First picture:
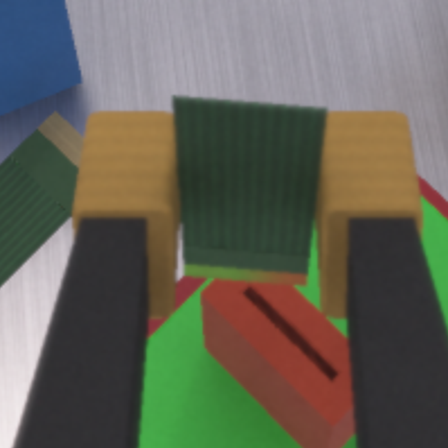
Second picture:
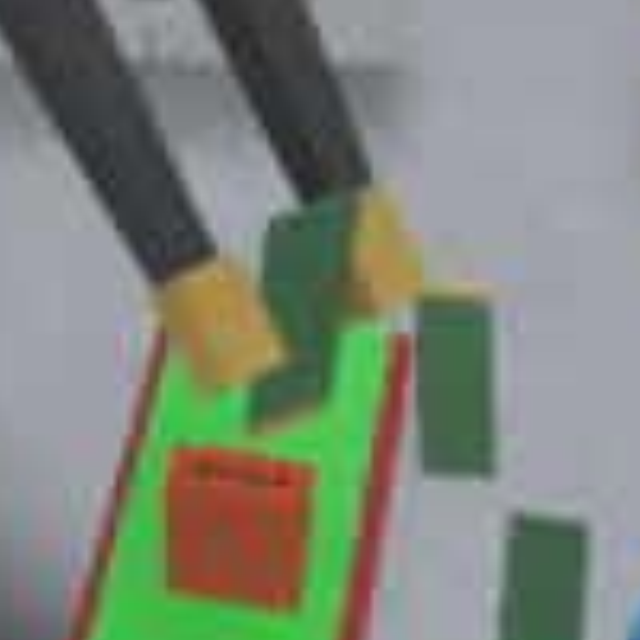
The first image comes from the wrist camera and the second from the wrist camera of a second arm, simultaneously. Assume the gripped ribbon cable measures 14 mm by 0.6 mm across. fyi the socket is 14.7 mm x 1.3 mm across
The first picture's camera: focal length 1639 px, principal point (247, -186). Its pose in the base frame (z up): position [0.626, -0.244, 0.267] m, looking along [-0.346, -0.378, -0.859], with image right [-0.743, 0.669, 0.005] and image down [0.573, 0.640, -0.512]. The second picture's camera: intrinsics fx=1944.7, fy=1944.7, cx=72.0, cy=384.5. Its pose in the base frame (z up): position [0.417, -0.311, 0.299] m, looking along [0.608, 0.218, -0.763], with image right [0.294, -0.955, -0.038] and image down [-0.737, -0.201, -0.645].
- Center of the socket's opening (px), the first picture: (290, 332)
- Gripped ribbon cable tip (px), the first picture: (245, 278)
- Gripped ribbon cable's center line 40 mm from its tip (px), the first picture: (249, 138)
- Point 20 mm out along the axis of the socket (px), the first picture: (295, 287)
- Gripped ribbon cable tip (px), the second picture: (286, 428)
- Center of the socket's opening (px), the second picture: (240, 474)
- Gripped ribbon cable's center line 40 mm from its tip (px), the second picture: (310, 244)
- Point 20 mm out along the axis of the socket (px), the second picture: (244, 387)
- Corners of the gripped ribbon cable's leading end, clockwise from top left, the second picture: (243, 445), (327, 409), (329, 412), (245, 448)
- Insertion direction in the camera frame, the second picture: [0.04, 0.65, 0.76]
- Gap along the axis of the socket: 10.7 mm
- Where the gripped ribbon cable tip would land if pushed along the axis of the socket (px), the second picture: (283, 474)
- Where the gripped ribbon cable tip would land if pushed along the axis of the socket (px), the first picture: (245, 302)
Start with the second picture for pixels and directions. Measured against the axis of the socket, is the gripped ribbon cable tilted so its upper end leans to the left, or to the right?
Right
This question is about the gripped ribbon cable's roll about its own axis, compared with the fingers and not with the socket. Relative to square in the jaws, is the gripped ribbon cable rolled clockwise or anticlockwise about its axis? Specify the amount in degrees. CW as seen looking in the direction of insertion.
Clockwise, 5°
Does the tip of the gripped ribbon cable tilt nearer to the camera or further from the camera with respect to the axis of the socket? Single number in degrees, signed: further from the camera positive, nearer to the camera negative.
3
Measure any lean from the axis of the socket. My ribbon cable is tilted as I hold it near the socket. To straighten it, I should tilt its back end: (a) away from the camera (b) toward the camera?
a
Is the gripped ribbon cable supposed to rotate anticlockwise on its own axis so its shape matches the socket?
No
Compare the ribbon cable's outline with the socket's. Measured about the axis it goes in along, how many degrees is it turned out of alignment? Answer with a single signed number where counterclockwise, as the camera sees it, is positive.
+40 degrees
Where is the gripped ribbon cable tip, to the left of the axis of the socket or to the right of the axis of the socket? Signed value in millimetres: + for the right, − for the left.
6.3
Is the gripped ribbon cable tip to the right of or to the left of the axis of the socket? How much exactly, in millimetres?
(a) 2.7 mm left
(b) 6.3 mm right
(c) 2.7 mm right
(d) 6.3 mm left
b
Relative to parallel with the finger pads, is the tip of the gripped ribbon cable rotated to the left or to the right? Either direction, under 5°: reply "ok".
ok
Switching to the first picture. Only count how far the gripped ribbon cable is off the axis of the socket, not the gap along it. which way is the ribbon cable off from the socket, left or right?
left
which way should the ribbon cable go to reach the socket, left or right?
right
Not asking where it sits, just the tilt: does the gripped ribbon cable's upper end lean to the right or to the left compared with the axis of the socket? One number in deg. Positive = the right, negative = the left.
0
